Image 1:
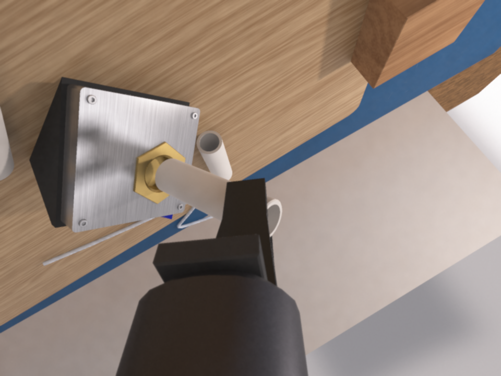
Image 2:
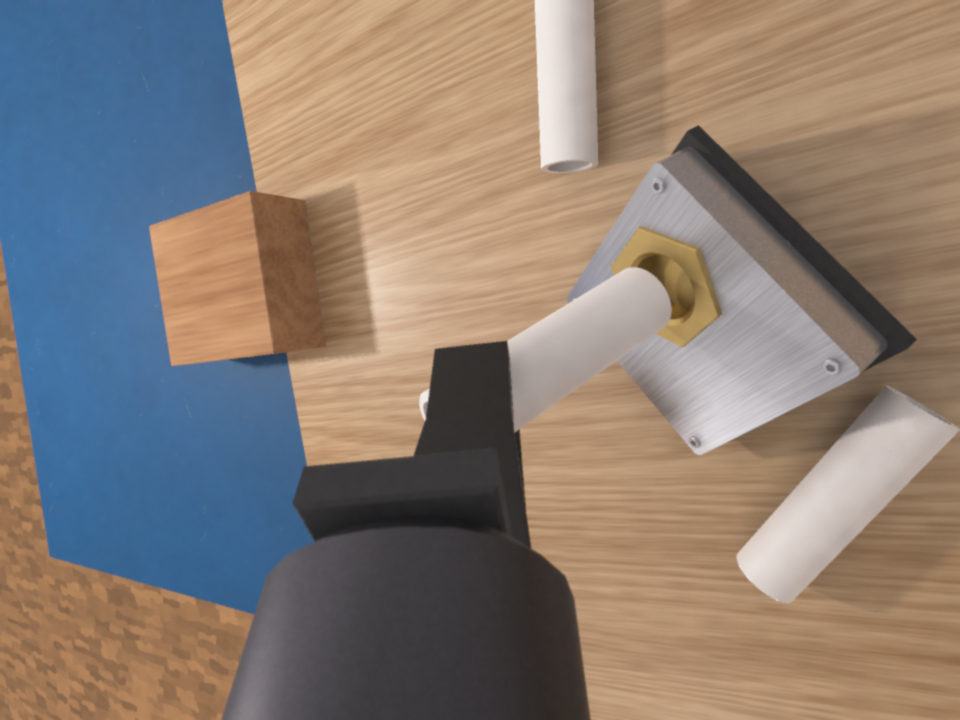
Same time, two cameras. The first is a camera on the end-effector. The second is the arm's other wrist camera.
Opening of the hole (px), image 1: [161, 174]
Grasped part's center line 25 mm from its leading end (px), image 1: [194, 186]
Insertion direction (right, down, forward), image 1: [-0.78, -0.31, 0.55]

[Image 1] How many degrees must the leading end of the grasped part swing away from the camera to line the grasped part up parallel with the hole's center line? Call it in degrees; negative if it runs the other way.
0.0
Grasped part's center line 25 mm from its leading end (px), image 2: [590, 333]
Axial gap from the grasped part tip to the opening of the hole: 0.0076 m
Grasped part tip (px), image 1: [170, 175]
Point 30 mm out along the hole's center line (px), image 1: [190, 187]

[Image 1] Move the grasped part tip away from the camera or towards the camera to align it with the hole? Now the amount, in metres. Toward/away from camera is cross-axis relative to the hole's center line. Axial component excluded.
0.0003 m towards
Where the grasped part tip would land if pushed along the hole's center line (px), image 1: [163, 172]
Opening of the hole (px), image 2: [660, 289]
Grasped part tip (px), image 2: [642, 299]
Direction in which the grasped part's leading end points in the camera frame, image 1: [-0.78, -0.31, 0.55]
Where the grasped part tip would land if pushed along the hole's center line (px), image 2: [656, 290]
